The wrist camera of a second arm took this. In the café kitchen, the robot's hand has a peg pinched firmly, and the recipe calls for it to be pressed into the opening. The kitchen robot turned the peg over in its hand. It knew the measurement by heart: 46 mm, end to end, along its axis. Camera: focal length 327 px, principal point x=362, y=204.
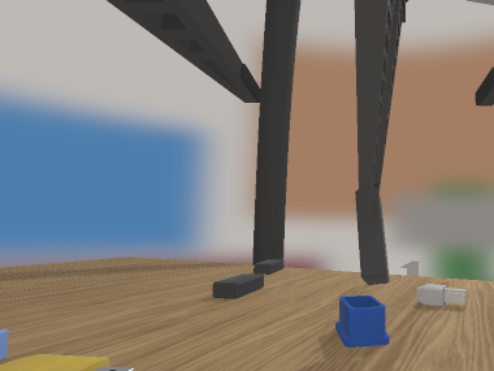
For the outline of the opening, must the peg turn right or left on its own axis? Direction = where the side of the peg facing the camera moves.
Right
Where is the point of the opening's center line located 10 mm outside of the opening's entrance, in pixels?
x=361, y=282
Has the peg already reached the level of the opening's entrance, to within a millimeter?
No
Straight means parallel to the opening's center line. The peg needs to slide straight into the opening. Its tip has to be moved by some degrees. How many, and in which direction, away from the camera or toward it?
20 degrees, away from the camera.
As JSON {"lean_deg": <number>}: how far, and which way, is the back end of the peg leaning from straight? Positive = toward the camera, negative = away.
{"lean_deg": -20}
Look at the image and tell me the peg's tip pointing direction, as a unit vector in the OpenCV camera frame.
[0.07, 0.92, -0.40]
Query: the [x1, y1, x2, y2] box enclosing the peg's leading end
[362, 276, 388, 285]
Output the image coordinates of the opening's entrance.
x=361, y=301
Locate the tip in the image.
x=376, y=281
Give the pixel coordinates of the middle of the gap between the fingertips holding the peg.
x=369, y=214
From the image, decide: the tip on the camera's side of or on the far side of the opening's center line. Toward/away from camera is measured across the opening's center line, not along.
Camera's side
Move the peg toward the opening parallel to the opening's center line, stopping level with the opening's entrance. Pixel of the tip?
x=375, y=308
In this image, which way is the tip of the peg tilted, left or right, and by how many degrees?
Right, 5 degrees
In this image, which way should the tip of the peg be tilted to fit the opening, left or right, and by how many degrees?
Left, 5 degrees
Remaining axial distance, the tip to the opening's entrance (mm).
13.1 mm
